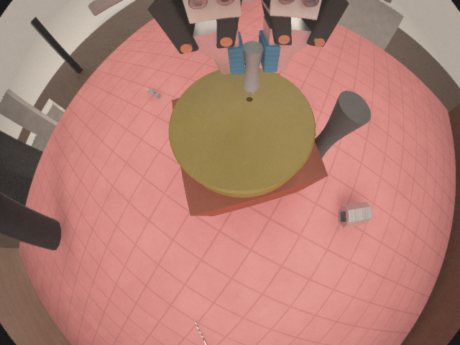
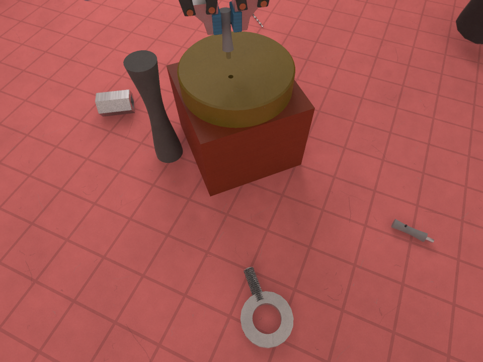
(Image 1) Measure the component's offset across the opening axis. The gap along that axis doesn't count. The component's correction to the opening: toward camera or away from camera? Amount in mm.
Away from camera, 6.2 mm.

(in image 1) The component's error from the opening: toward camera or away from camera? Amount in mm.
Toward camera, 6.2 mm.

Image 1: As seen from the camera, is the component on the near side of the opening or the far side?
near

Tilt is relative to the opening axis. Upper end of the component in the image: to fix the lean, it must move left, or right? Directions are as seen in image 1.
left

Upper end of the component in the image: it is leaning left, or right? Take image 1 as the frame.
right

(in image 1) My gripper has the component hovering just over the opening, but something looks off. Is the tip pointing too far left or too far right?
Too far left.

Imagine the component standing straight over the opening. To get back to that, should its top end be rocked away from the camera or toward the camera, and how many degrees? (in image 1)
Away from the camera, 7 degrees.

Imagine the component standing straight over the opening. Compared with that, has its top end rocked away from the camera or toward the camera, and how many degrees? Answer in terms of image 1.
Toward the camera, 7 degrees.
